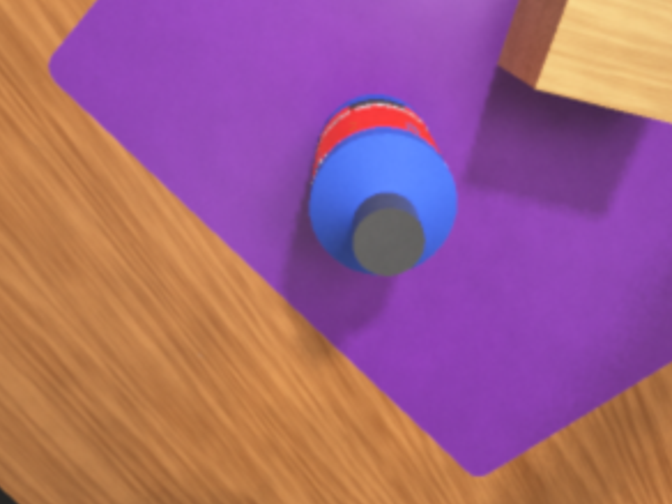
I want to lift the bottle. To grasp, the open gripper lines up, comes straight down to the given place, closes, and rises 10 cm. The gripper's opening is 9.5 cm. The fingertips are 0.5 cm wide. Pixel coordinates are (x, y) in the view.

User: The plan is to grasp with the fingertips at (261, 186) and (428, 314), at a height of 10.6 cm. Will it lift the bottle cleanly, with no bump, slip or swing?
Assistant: No
